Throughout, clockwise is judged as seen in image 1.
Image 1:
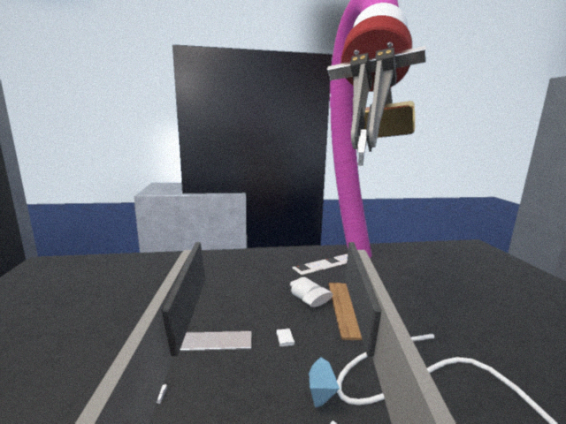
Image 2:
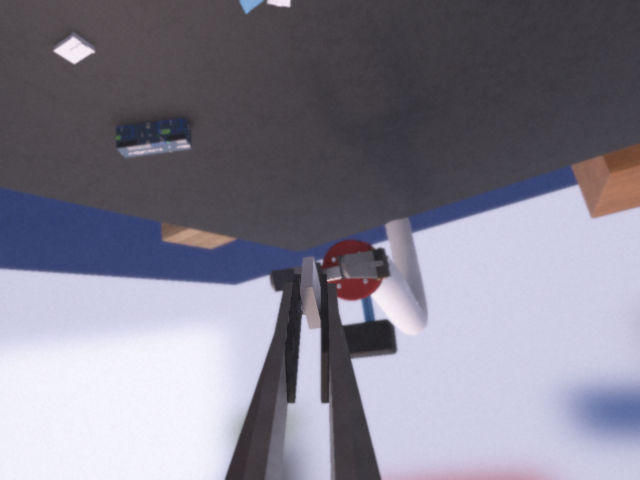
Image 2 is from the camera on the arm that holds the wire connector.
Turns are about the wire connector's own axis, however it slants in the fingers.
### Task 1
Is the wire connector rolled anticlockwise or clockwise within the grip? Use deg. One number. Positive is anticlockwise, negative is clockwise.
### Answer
-11.2
